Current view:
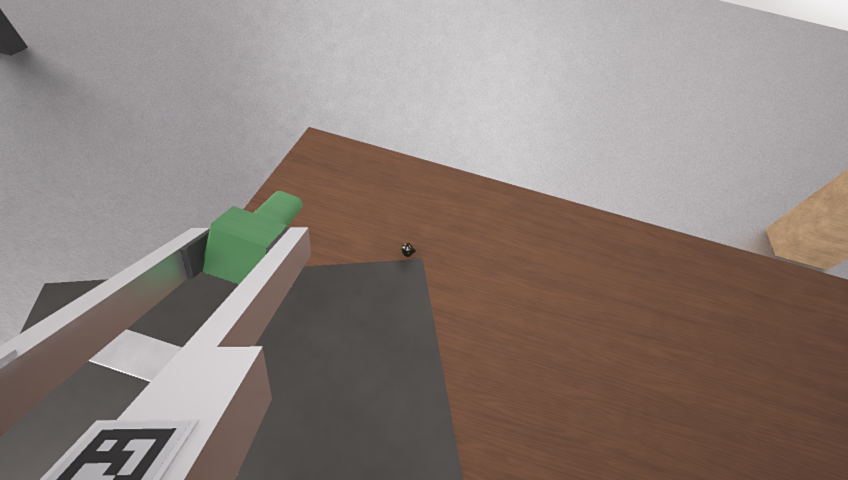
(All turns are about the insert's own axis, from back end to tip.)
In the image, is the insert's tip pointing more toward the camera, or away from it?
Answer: away

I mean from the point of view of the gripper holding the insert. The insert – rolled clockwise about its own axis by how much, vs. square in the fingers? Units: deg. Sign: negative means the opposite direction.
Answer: 23

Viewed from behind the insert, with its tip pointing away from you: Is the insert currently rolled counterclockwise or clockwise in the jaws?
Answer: clockwise

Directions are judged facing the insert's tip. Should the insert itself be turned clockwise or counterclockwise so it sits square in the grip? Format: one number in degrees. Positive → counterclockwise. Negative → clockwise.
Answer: -23
